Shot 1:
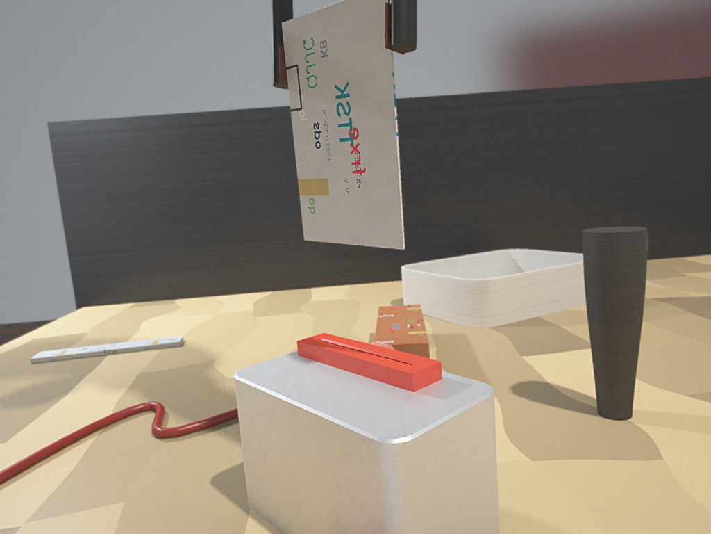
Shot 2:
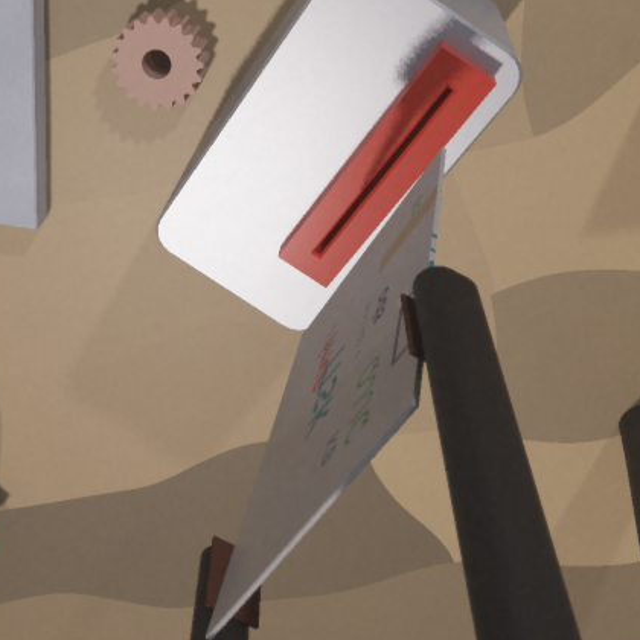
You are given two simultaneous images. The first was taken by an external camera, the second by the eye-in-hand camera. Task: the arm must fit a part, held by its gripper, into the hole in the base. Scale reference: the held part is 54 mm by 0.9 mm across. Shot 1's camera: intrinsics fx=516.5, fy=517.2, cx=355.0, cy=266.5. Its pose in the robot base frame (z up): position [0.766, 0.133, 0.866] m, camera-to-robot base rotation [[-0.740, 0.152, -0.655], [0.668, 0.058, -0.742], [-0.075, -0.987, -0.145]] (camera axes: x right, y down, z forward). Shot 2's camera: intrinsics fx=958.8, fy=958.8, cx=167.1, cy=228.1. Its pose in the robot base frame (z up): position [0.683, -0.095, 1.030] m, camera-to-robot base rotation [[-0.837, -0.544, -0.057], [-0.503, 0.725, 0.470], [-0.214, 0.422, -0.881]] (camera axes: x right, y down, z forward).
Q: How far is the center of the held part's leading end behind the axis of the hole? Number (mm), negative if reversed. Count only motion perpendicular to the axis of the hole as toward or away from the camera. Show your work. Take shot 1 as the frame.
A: Shot 1: leading end at (350, 244), hole at (361, 350)
Shot 2: leading end at (369, 248), hole at (380, 176)
Let g be the gap along the axis, d the offset away from shot 1's camera, and s the offset to the right in shot 1
s ≈ -1.5 mm
In shot 1 it looks 41.1 mm out along the axis: 0.95 g + 0.3 d = 41.1
In shot 2 it looks -1.5 mm across the axis (right is positive): 0.97 d + 0.26 s = -1.5
Solving: g = 43.6 mm, d = -1.1 mm
Answer: -1.1

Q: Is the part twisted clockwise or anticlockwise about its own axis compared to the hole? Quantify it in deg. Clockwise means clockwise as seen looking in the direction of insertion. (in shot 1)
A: anticlockwise, 4°

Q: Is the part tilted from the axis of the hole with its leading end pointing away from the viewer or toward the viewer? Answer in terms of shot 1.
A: away

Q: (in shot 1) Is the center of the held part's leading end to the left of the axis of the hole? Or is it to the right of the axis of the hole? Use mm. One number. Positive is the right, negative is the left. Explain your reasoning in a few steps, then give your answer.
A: Leading end at (350, 244), hole at (361, 350)
Gap along the axis ≈ 43.4 mm
Pushed straight in, it lands at (358, 351)
Its miss has a component of 3.7 px to the left
Scale that way ≈ 2.47 px/mm
Offset = 3.7 / 2.47 = 1.5 mm
Answer: -1.5

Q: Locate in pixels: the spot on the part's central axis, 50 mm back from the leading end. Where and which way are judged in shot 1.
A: (338, 111)

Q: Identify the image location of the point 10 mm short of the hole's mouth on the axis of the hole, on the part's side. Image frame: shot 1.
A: (360, 326)

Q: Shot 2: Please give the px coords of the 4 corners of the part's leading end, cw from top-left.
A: (438, 152), (442, 154), (308, 332), (305, 330)

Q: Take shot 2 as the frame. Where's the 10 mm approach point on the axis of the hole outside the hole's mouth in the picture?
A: (379, 191)

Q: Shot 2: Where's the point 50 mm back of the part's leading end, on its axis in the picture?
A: (336, 382)

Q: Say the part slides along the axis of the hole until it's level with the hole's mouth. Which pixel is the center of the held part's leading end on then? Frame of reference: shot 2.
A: (374, 171)

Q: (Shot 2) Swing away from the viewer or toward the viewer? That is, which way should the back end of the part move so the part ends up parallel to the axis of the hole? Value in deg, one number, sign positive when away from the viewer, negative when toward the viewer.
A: -1
